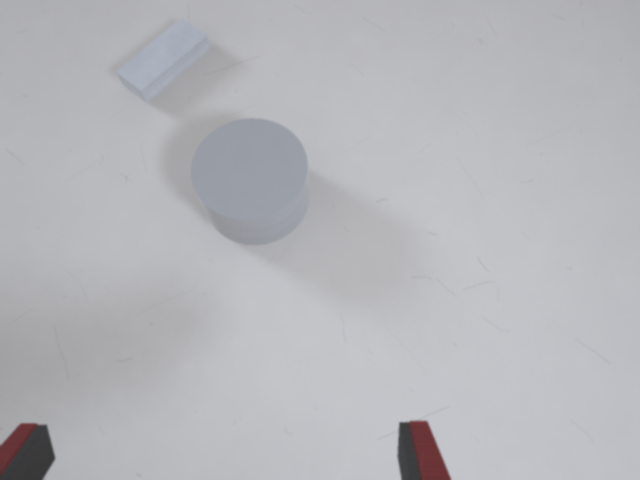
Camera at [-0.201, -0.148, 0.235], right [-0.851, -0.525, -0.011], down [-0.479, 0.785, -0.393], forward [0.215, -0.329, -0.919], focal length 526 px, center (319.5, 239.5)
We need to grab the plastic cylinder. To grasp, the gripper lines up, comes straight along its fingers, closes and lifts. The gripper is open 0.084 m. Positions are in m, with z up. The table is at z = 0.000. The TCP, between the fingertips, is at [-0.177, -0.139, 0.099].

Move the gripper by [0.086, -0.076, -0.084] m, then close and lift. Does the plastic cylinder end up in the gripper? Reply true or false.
false

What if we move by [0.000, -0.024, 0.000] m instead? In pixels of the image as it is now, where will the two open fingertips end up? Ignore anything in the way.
[117, 355] and [442, 352]

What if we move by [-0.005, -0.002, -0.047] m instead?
[137, 450] and [395, 449]

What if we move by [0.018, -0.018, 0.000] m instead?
[50, 338] and [370, 336]
